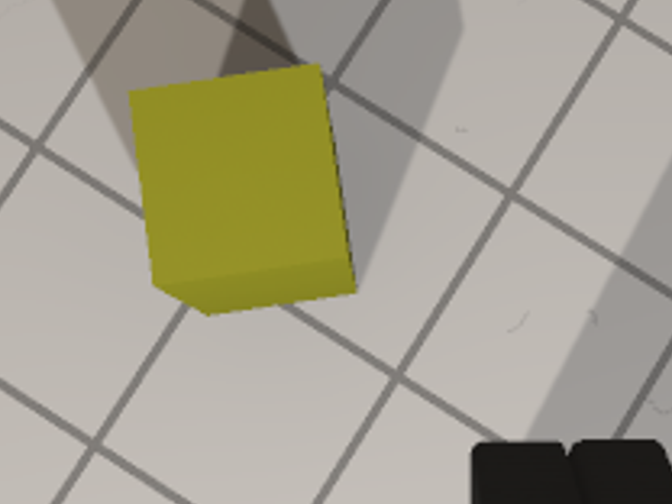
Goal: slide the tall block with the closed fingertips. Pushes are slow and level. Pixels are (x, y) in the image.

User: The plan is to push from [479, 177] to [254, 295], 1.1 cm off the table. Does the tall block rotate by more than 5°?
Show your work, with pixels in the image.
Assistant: In the image, it goes mostly left.
The center of mass is at [256, 204]. Projected to the push's height, it's at [267, 221].
The push's line passes below the center of mass.
Pushing left, below the center of mass, turns it clockwise.
Answer: Yes
